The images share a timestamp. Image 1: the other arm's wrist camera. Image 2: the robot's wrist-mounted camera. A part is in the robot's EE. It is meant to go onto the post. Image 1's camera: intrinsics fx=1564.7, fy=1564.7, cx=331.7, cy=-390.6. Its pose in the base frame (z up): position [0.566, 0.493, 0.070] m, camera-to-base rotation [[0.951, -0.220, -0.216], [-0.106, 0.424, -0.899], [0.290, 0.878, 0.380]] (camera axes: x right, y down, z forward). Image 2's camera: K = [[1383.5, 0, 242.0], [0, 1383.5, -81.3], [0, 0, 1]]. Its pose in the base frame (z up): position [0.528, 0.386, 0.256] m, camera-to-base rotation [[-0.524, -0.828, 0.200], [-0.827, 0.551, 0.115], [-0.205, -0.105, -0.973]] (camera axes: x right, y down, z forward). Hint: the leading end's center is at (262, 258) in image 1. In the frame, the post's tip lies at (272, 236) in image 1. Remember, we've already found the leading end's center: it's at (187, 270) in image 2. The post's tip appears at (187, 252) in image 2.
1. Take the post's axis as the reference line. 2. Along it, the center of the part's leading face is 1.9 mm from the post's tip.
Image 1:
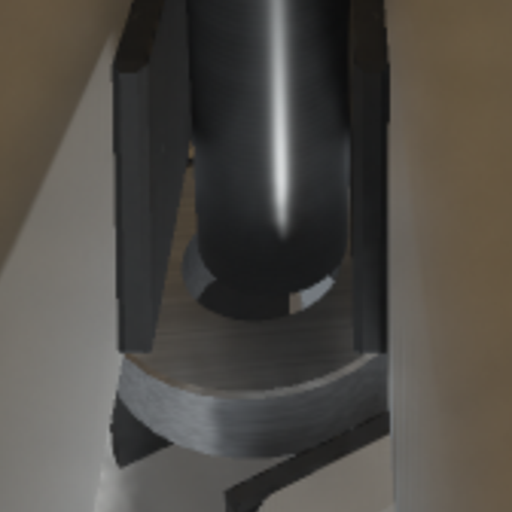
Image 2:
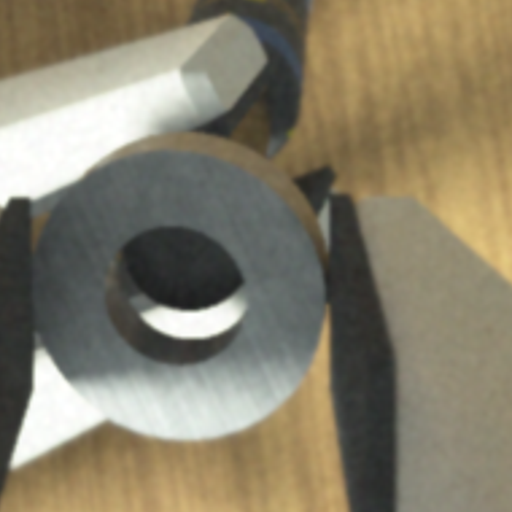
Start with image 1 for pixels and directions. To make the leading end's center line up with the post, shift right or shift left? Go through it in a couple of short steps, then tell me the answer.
Leading end at (262, 258), post at (272, 236)
Gap along the axis ≈ 1.9 mm
Pushed straight on, it lands at (261, 237)
Its miss has a component of 11.3 px left
Scale that way ≈ 14.9 px/mm
Offset = 11.3 / 14.9 = 0.8 mm
Answer: Right
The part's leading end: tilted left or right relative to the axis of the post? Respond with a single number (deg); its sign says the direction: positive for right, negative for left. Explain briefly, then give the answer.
Leading end at (262, 258)
10 mm back along its center line: (273, 370)
If it were straight, that would be at (264, 364)
The difference has a component of 9.0 px right
At about 14.29 px/mm, that's 9.0 / 14.29 = 0.6 mm
Its back end leans asin(0.6 / 10) = 3° that way, so its leading end points left
Answer: -3
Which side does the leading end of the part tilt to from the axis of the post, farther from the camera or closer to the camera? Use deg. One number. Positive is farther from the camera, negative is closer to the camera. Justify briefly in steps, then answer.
Leading end at (262, 258)
10 mm back along its center line: (273, 370)
If it were straight, that would be at (264, 364)
The difference has a component of 6.6 px closer to the camera
At about 12.05 px/mm, that's 6.6 / 12.05 = 0.5 mm
Its back end leans asin(0.5 / 10) = 3° that way, so its leading end points farther from the camera
Answer: 3
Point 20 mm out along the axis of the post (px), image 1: (277, 444)
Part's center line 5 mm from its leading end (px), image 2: (175, 295)
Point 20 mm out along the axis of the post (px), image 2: (154, 371)
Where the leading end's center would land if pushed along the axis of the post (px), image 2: (190, 261)
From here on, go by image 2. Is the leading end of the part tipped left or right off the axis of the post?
Right
